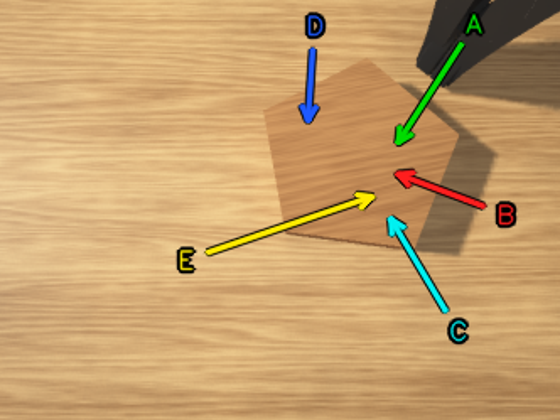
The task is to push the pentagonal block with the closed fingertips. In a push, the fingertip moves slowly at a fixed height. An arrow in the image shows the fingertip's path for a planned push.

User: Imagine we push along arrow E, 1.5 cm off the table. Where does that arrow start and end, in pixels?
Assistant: From [208, 252] to [371, 196]

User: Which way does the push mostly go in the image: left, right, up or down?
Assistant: right

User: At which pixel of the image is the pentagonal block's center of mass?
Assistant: [353, 160]

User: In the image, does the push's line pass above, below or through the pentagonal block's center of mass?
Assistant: Below it

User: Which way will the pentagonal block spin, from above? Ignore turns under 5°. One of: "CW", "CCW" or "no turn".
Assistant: CCW
